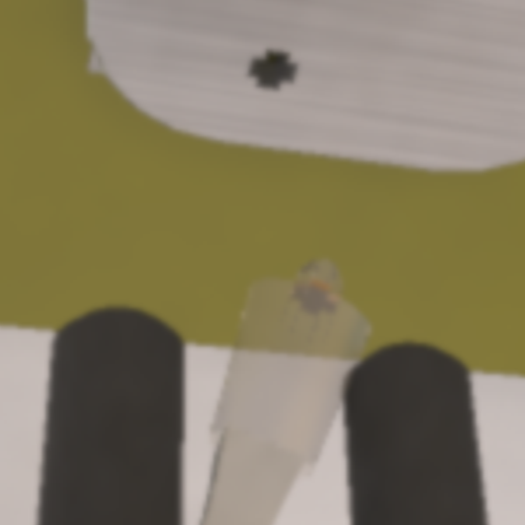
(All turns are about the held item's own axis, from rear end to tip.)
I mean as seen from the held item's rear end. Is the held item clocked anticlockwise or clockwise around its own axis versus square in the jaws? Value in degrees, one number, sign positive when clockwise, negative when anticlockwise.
-1
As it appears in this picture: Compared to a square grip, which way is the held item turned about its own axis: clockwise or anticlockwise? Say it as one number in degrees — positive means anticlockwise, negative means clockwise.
1
